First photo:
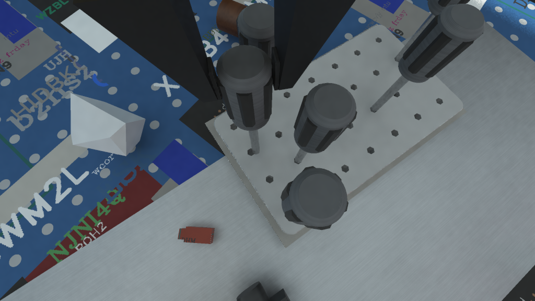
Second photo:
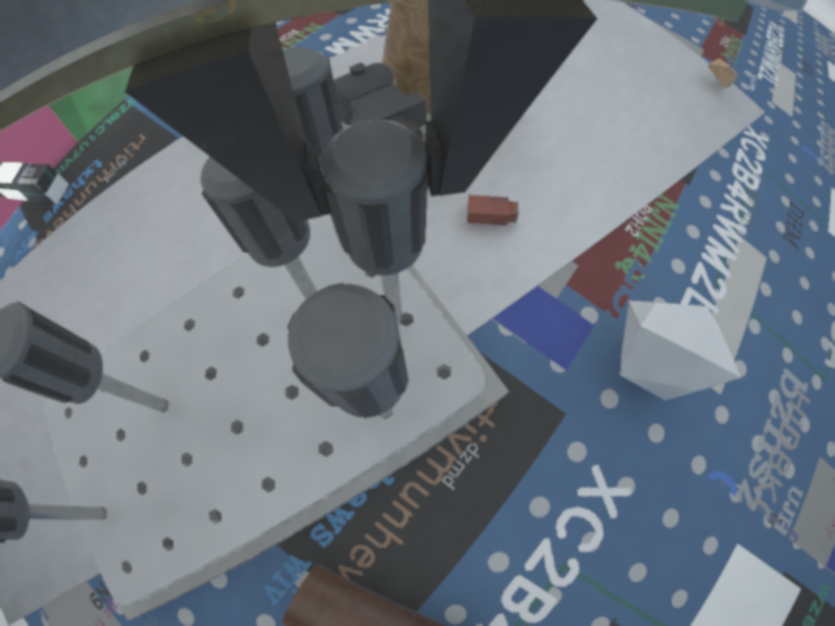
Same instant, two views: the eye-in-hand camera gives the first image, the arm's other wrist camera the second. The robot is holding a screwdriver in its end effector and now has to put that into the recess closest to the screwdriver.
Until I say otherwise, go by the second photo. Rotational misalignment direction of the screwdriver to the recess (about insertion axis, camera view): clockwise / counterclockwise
clockwise
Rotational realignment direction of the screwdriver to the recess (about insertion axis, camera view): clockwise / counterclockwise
counterclockwise
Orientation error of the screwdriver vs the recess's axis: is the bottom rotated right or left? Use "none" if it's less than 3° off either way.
none
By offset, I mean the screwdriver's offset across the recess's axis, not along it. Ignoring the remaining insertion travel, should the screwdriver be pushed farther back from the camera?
No.
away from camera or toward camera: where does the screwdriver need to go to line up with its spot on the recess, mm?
toward camera, 1 mm
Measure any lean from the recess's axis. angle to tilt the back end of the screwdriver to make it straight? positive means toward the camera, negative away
-2°
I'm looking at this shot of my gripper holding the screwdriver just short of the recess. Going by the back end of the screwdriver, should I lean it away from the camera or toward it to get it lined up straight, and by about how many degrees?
Away from the camera, 2°
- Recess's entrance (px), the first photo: (251, 152)
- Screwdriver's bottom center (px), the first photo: (256, 151)
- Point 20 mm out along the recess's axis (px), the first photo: (249, 144)
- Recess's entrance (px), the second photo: (406, 319)
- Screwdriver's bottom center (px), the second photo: (395, 315)
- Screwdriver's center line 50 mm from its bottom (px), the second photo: (387, 263)
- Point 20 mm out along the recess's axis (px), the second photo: (403, 300)
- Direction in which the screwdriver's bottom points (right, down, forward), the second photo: [0.00, 0.33, 0.94]
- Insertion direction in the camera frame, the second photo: [0.02, 0.37, 0.93]
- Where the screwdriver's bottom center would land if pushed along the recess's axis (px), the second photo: (395, 318)
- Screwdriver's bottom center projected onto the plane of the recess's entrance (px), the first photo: (256, 152)
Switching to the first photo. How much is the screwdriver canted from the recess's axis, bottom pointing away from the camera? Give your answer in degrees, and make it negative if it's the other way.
-2
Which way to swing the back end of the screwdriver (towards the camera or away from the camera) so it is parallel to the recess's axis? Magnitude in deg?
Towards, 2°
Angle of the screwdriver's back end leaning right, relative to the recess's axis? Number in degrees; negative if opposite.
-1
